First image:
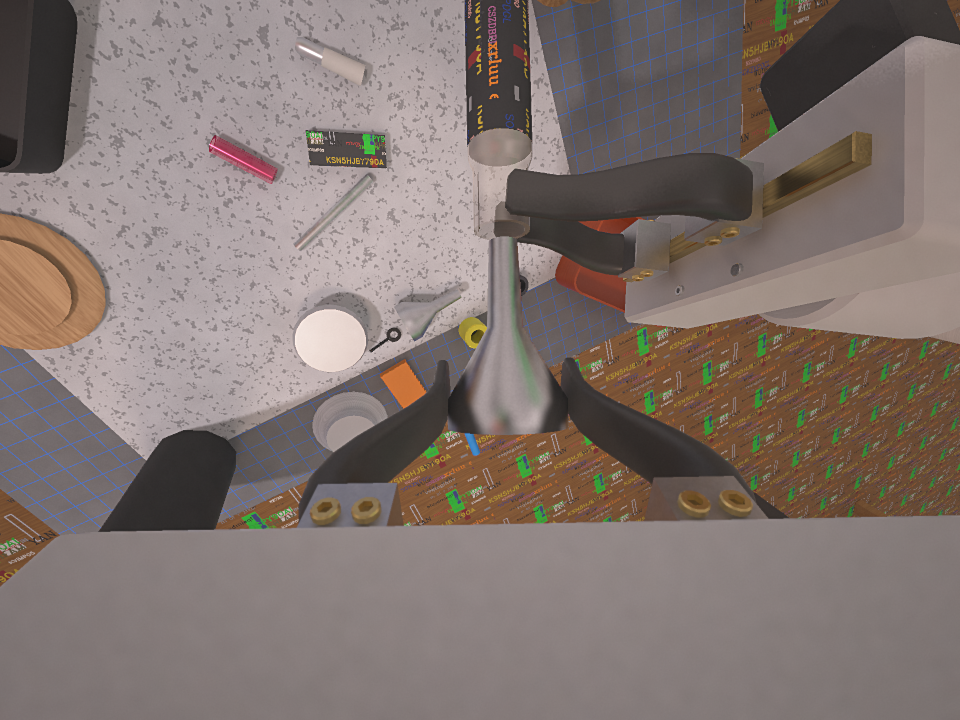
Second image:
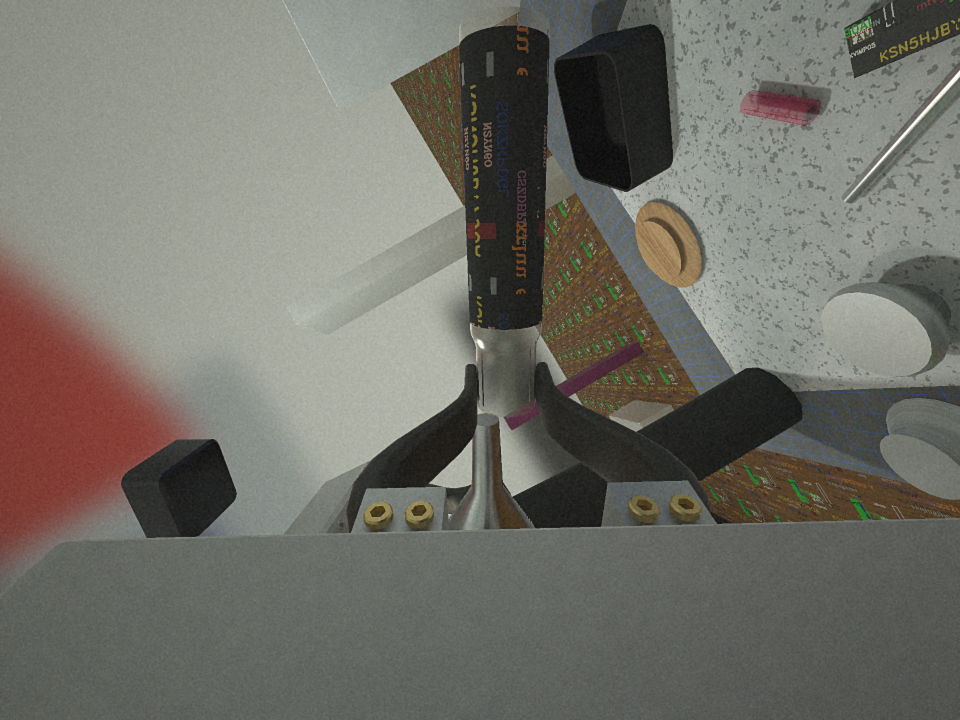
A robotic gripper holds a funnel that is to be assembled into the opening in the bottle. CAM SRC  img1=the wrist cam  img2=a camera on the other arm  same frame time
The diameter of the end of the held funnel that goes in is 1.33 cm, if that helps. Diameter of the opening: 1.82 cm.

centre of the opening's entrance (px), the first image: (501, 230)
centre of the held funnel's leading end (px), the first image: (503, 241)
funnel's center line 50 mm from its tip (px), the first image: (506, 376)
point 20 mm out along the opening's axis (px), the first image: (503, 281)
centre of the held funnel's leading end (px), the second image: (485, 419)
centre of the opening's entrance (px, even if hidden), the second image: (506, 403)
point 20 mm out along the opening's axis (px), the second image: (506, 448)
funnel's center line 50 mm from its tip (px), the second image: (488, 520)
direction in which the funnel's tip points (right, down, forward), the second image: [-0.03, -0.94, -0.34]
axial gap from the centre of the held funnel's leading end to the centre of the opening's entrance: 7.3 mm
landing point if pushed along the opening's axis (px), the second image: (485, 402)
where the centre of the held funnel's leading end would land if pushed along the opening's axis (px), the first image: (502, 222)

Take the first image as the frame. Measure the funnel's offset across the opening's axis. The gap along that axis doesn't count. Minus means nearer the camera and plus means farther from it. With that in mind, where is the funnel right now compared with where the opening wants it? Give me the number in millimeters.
-8.2 mm

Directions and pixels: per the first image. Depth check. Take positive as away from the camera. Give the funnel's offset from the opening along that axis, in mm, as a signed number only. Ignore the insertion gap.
-8.2

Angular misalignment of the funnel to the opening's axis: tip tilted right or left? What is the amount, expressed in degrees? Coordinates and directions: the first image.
0°
